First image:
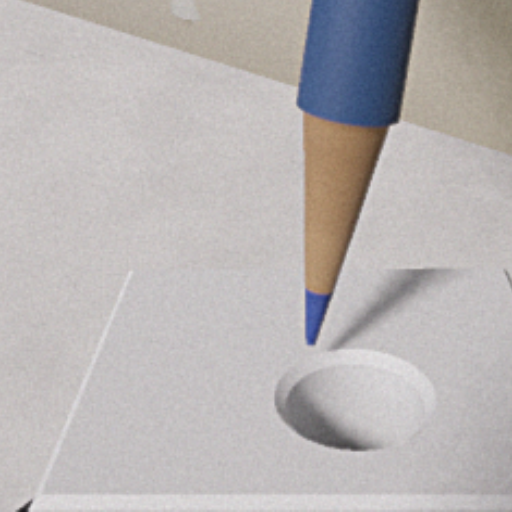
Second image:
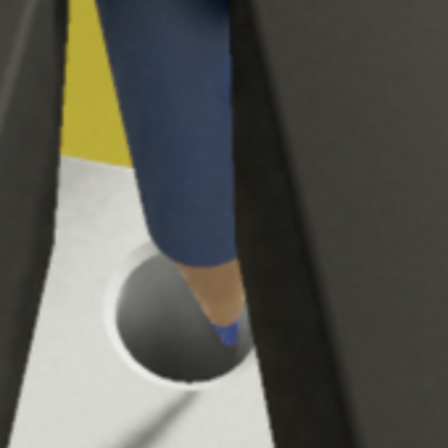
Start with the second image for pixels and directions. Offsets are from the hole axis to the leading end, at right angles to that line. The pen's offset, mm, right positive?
3.7 mm
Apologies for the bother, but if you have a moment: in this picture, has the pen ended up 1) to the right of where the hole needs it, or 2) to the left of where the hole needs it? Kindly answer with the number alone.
1
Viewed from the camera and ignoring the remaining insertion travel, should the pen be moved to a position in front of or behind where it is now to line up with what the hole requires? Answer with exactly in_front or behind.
behind
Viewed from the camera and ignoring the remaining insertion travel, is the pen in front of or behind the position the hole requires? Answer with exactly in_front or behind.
in_front
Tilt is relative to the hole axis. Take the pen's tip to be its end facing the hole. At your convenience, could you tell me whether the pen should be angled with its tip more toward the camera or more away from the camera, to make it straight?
Toward
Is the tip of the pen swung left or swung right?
It's swung right.
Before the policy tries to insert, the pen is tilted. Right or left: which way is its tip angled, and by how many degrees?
Right, 9 degrees
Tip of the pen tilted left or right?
Right
